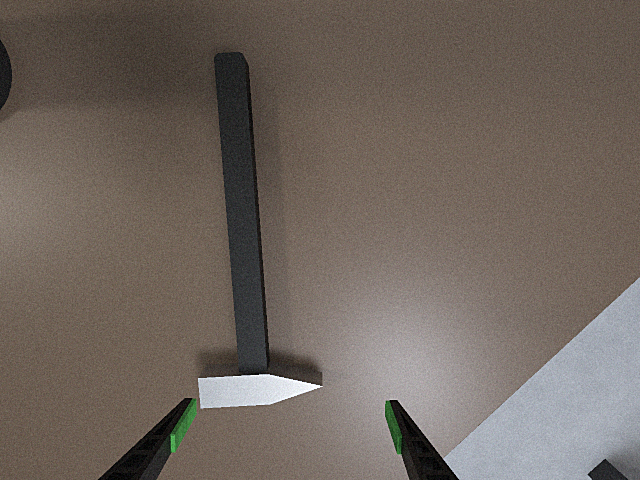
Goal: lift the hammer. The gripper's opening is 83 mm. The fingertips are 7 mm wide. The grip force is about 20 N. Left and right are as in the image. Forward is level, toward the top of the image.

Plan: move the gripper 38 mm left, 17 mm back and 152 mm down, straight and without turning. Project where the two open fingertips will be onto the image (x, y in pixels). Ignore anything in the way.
(207, 328) and (307, 330)

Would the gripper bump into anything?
No

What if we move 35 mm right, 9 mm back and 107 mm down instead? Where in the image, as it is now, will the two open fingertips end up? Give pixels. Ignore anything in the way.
(292, 338) and (407, 339)

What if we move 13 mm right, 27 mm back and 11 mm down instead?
(233, 446) and (407, 448)

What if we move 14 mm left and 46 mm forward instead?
(160, 304) and (354, 306)

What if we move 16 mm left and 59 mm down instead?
(199, 353) and (339, 354)

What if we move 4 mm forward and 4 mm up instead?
(193, 402) and (386, 404)
